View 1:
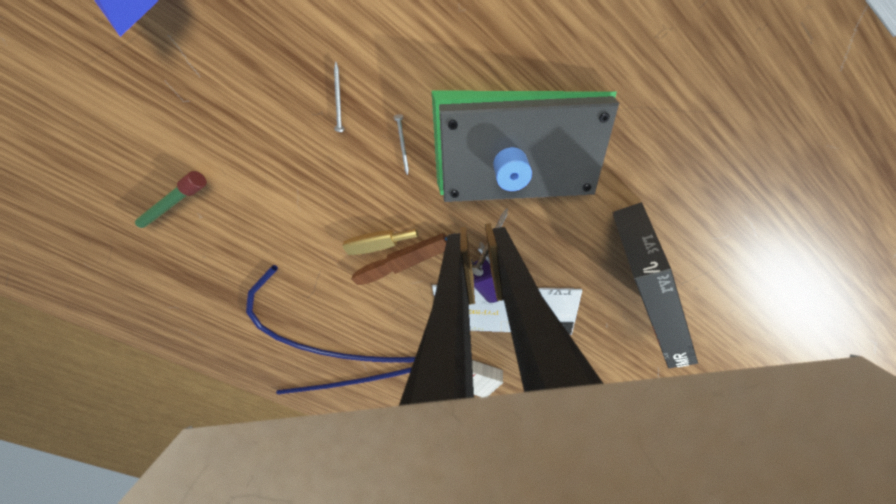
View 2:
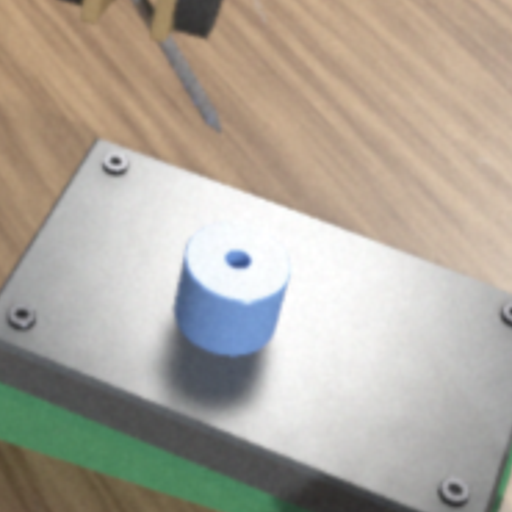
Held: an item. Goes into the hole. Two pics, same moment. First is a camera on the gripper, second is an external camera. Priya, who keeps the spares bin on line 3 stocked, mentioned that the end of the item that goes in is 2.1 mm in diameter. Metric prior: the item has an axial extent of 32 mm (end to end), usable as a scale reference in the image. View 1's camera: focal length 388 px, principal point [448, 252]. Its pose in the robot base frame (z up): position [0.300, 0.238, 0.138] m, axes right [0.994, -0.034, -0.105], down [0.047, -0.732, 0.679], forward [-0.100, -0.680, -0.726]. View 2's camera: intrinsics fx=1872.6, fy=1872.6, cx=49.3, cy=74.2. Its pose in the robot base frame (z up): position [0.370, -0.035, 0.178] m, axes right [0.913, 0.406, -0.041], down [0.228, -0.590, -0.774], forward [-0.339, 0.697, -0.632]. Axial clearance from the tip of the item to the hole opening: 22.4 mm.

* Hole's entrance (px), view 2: [238, 259]
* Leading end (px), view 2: [220, 132]
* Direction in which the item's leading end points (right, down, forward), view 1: [0.43, -0.77, 0.48]
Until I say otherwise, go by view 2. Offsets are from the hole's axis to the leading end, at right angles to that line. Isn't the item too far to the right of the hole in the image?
No
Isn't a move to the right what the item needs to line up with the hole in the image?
Yes
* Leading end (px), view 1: [507, 208]
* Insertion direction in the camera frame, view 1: [-0.04, -0.68, 0.73]
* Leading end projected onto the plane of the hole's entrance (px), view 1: [500, 177]
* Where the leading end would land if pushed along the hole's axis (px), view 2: [197, 244]
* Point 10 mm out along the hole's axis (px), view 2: [249, 211]
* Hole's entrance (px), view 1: [514, 176]
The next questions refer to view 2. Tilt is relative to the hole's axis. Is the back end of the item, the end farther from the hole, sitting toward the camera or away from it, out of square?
Toward the camera
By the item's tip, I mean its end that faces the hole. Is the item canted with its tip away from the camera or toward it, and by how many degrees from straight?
Tip away from the camera, 9°
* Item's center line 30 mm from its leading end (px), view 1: [478, 267]
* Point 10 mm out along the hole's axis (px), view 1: [518, 189]
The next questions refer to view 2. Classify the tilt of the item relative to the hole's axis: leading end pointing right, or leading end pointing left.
Right
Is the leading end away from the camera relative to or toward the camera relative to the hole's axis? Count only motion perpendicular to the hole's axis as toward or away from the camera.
Away
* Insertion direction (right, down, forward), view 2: [-0.09, 0.73, 0.67]
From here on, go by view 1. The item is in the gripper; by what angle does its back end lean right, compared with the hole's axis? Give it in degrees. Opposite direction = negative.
-31
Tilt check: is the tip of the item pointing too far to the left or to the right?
right
